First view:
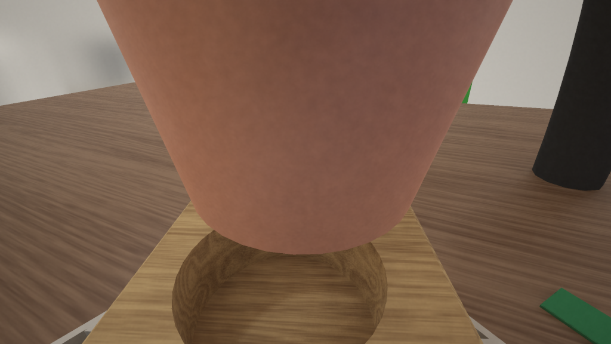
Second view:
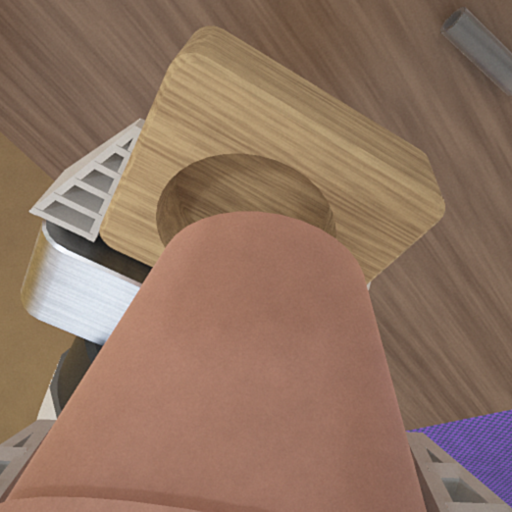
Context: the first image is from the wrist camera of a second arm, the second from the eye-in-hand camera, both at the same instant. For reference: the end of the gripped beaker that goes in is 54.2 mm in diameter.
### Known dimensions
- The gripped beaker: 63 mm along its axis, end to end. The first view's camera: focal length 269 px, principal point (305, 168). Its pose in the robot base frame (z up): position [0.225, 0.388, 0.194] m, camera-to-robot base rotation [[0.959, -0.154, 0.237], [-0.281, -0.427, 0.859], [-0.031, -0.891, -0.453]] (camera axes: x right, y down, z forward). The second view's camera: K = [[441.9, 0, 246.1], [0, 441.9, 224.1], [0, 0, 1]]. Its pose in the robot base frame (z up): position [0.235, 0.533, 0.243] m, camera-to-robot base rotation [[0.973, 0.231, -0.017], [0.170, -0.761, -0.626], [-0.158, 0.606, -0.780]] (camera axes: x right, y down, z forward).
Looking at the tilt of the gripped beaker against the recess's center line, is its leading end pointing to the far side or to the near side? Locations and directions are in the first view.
far side
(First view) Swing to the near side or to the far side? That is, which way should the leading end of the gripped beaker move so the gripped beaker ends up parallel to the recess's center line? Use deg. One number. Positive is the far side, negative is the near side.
-4.2
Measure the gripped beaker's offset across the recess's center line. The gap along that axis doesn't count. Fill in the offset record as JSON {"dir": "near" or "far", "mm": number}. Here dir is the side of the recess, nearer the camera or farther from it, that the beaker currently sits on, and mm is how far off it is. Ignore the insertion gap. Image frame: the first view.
{"dir": "far", "mm": 6.1}
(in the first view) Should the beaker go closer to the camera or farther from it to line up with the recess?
Closer
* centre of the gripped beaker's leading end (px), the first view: (302, 172)
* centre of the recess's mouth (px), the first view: (282, 265)
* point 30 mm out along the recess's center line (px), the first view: (277, 171)
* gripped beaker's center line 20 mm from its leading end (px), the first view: (303, 95)
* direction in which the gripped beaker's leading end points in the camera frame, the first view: [-0.02, 0.86, 0.52]
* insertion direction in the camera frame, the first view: [0.00, 0.89, 0.45]
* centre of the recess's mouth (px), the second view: (244, 233)
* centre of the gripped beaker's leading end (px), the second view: (260, 288)
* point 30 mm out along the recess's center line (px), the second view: (229, 304)
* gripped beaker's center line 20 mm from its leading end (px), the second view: (249, 356)
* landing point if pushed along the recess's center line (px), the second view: (269, 226)
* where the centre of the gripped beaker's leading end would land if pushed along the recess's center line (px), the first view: (302, 249)
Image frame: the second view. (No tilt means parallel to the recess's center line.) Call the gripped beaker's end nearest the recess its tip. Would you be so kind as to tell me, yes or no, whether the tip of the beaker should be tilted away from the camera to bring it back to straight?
Yes
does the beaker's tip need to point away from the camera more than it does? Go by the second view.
yes
